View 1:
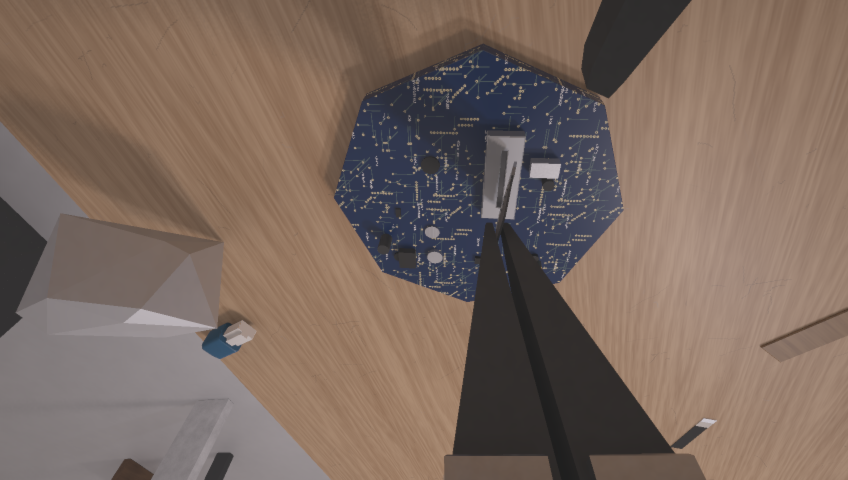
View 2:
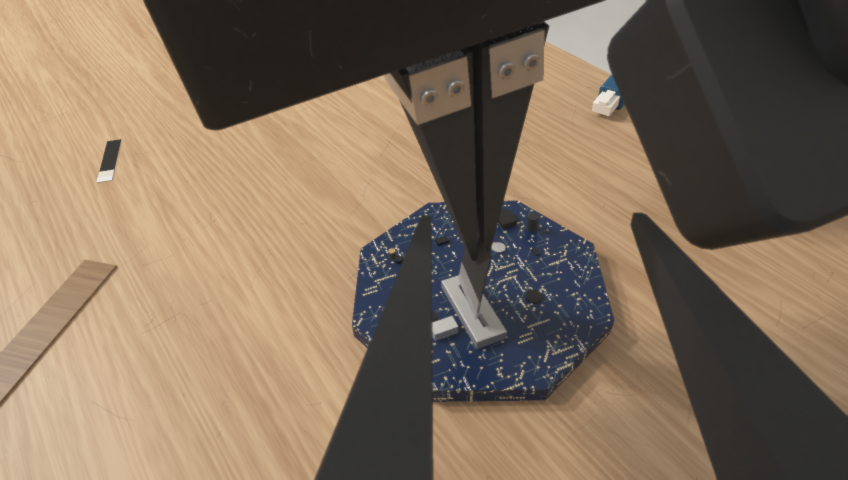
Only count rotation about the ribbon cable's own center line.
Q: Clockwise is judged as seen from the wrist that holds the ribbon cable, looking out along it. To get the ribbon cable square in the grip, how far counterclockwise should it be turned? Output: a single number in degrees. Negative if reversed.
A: 7.9

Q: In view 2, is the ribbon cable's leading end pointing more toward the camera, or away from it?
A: Away

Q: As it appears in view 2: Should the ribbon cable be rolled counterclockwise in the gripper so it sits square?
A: Yes

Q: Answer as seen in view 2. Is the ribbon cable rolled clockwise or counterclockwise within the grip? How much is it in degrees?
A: 7.9° clockwise

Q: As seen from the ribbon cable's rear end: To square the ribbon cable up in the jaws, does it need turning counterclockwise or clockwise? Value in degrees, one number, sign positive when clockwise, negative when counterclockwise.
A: -7.9
